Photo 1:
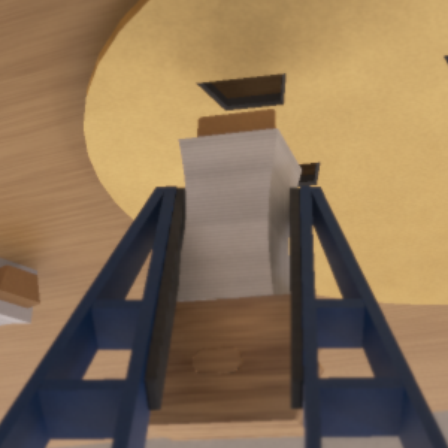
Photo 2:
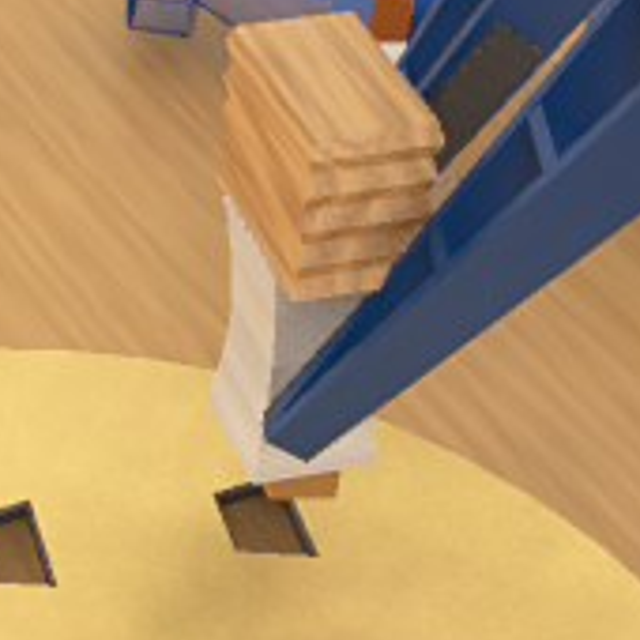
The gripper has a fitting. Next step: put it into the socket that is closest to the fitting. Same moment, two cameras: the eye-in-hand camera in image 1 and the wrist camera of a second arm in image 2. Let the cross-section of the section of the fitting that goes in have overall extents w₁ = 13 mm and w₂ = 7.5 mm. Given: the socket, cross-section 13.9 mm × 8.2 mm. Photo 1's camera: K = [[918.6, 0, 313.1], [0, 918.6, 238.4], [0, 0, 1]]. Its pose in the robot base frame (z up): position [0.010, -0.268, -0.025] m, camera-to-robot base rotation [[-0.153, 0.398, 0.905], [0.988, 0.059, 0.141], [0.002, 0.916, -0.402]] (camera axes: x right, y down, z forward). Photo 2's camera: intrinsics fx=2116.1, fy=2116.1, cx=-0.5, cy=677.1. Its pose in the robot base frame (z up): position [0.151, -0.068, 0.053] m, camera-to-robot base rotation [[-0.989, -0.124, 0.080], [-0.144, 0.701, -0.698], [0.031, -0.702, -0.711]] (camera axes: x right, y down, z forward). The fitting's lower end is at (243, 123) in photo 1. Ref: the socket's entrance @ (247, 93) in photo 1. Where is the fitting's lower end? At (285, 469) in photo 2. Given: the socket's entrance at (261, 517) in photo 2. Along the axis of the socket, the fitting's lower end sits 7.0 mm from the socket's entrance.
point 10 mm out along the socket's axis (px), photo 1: (246, 145)
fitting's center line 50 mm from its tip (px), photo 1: (230, 428)
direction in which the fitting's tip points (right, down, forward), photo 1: [0.01, -0.93, 0.37]
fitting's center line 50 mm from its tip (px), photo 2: (333, 74)
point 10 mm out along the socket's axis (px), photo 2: (272, 451)
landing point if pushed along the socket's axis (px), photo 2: (278, 515)
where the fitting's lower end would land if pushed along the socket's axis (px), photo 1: (244, 87)
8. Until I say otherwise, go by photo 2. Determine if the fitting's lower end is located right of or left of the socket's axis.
right
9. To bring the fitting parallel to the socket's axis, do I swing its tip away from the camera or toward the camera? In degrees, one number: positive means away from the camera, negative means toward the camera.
0
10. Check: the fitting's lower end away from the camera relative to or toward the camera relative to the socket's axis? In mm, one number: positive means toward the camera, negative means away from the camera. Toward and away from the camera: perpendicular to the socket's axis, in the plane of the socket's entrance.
-0.8
